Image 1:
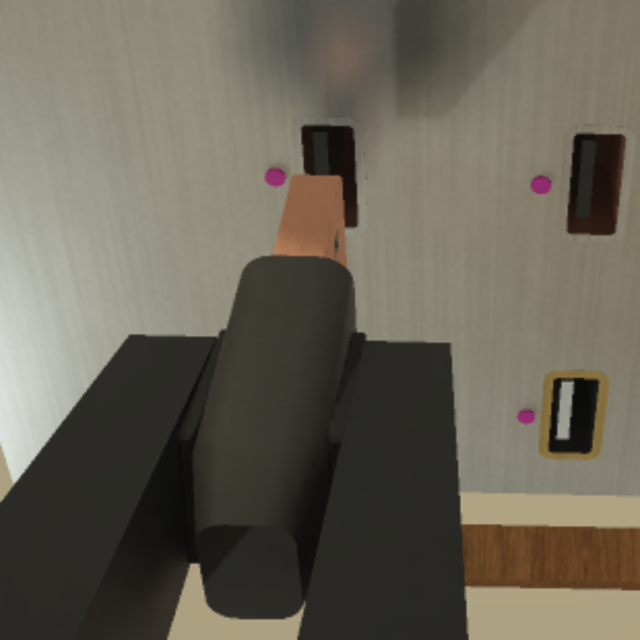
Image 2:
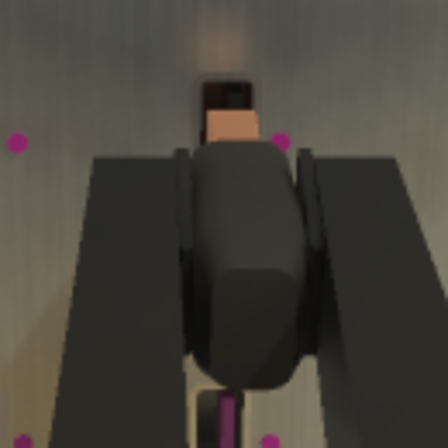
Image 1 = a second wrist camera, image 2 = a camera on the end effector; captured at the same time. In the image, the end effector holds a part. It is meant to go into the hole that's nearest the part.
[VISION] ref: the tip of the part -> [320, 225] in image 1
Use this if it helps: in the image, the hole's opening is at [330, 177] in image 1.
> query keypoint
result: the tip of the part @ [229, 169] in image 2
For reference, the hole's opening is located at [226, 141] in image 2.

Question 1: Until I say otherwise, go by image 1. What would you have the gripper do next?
It's lined up and straight, so slide it straight in.
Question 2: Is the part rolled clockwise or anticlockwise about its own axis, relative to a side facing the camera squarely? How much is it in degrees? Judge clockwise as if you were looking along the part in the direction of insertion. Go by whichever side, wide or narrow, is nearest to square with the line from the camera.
12° anticlockwise
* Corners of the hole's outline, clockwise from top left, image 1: [300, 124], [354, 125], [358, 227], [308, 226]
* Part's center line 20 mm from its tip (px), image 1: [287, 387]
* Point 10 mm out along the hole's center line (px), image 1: [316, 245]
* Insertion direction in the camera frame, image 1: [-0.01, -0.58, 0.81]
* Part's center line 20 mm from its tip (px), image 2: [241, 248]
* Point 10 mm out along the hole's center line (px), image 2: [231, 177]
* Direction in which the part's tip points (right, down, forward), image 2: [0.00, -0.38, 0.92]
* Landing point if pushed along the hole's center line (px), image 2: [226, 143]
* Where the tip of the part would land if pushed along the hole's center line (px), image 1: [330, 176]
